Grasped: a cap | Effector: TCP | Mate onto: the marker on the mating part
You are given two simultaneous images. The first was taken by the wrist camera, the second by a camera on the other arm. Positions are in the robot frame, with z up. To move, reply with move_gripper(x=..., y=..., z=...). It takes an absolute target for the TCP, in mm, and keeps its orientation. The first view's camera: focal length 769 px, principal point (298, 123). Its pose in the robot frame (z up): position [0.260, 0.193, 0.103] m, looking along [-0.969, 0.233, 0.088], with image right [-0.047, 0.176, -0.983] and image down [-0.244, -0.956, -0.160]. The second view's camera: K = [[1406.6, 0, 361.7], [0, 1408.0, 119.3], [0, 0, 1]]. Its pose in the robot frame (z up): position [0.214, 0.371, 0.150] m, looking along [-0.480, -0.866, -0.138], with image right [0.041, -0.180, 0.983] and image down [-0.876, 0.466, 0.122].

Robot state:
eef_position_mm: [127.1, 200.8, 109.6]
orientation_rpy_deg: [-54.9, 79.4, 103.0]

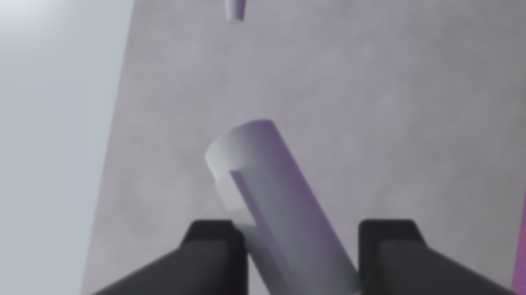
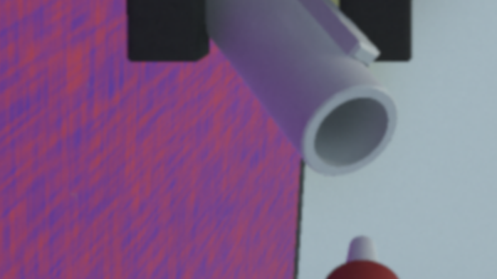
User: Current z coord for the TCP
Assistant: 109.6
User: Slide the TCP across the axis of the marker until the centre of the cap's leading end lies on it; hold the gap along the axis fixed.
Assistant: move_gripper(x=125.5, y=200.5, z=111.0)
